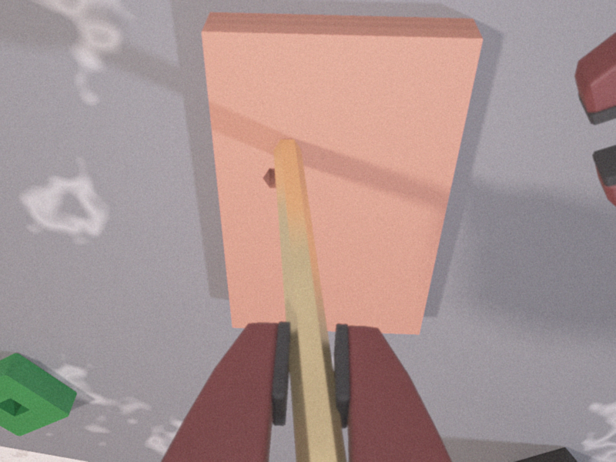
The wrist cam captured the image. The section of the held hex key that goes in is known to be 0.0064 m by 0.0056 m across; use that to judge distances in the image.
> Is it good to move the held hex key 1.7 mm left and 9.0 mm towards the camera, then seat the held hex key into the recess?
No. That move goes the wrong way. Tilt the held hex key's back end 6° left and 4° away from the camera, pivoting on its tip. Shift the held hex key 1.7 mm left and 9.0 mm away from the camera. Then slide it straight in.
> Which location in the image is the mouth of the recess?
(276, 178)
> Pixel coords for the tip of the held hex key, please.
(287, 149)
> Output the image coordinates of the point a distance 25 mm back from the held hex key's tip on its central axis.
(294, 211)
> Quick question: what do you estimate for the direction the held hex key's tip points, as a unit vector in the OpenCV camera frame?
[-0.07, -0.62, 0.78]
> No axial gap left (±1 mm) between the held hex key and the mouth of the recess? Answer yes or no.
Yes
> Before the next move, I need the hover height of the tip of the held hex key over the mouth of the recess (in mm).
0.5
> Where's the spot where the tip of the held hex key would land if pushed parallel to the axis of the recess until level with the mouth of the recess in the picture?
(287, 148)
